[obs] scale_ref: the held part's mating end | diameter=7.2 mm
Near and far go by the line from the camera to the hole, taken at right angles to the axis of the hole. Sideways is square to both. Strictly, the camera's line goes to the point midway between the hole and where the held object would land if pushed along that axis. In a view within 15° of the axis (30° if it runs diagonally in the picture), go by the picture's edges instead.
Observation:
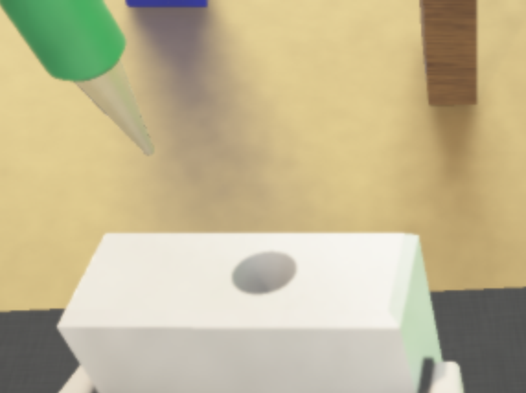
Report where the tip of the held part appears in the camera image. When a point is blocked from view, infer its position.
[149, 152]
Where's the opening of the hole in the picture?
[264, 272]
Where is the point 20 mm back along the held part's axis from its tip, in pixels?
[70, 29]
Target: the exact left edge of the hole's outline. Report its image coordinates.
[232, 282]
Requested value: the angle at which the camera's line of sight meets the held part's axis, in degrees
54°
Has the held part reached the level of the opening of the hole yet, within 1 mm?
yes
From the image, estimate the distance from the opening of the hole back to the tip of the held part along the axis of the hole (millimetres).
0.3 mm
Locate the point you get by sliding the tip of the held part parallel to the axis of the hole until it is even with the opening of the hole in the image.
[150, 153]
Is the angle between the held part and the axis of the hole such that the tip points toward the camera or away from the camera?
away
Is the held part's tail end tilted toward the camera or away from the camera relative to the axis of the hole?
toward
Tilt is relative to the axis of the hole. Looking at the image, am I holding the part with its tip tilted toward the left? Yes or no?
No
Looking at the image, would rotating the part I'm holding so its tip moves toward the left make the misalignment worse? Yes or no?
No
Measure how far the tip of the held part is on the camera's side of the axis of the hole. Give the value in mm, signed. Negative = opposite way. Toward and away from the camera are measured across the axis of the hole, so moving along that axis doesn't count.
-32.5
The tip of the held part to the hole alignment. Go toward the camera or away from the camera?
toward
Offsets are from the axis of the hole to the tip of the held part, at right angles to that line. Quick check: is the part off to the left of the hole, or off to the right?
It's off to the left.
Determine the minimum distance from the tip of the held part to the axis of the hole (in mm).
33.4 mm
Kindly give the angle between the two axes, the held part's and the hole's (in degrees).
10°
